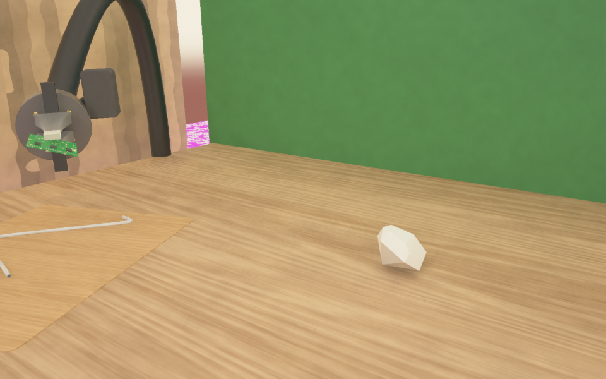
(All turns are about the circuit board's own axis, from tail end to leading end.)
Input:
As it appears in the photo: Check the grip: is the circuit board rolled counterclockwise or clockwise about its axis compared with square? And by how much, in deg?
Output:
19 degrees clockwise

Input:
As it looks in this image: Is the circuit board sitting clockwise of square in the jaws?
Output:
yes

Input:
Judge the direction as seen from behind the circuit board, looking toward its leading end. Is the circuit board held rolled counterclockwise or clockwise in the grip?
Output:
counterclockwise
